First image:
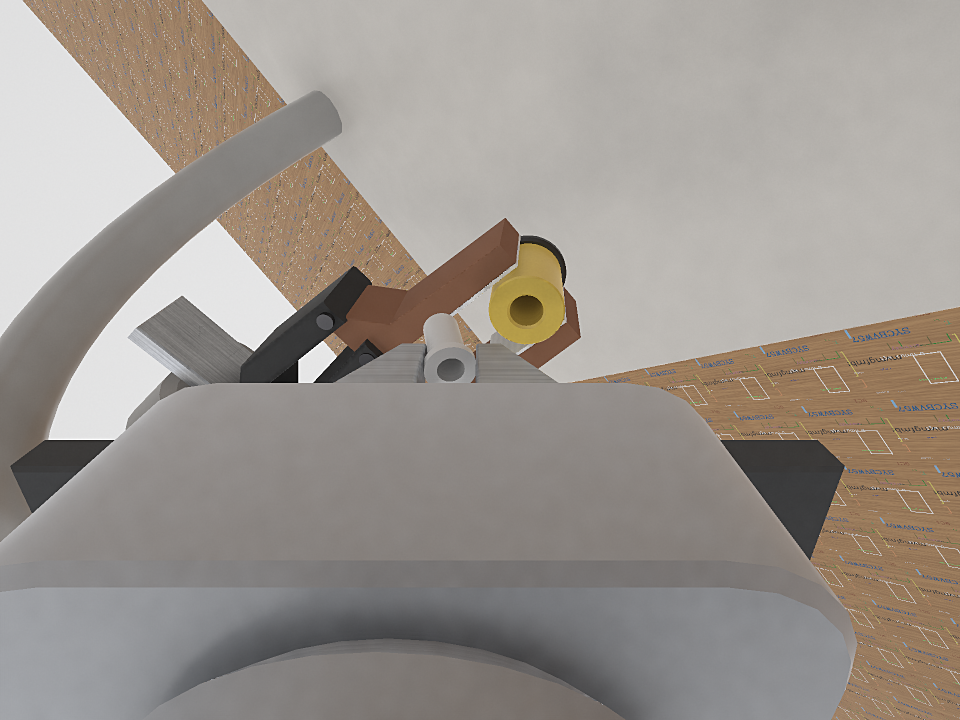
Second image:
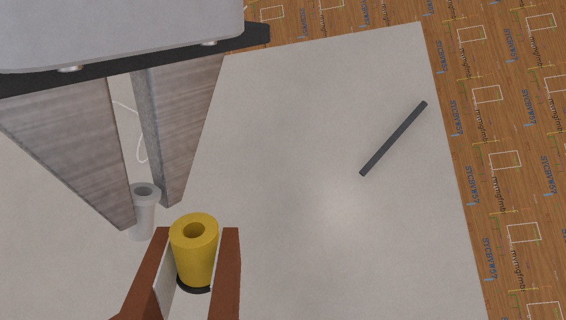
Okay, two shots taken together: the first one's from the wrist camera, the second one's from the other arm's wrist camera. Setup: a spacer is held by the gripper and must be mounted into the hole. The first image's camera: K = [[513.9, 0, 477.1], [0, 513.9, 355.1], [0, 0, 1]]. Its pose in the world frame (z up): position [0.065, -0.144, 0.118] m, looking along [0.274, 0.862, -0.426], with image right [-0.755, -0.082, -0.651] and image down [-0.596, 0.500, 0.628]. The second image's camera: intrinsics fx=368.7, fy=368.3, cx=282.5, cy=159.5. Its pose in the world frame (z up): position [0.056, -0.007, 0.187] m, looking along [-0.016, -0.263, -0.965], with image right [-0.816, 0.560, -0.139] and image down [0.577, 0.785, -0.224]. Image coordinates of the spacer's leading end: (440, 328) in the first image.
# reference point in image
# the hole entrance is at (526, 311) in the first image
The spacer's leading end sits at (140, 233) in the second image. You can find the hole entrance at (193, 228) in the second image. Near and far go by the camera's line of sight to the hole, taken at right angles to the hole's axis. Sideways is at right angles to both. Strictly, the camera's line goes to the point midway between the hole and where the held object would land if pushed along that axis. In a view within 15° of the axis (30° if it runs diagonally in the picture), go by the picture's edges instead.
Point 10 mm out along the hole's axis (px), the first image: (525, 331)
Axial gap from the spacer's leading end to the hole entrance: 12.1 mm
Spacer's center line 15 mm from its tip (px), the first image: (449, 365)

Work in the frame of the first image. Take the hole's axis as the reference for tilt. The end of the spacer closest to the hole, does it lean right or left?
It leans left.
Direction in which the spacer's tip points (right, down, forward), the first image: [-0.18, -0.54, 0.82]
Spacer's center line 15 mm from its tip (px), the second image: (143, 195)
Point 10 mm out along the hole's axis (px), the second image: (190, 209)
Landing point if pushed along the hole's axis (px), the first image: (448, 305)
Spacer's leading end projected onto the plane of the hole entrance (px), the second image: (147, 257)

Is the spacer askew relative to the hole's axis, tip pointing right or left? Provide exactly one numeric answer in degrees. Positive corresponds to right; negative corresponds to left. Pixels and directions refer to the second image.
-15.3

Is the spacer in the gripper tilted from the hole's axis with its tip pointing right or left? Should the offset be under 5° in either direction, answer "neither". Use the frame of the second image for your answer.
Left
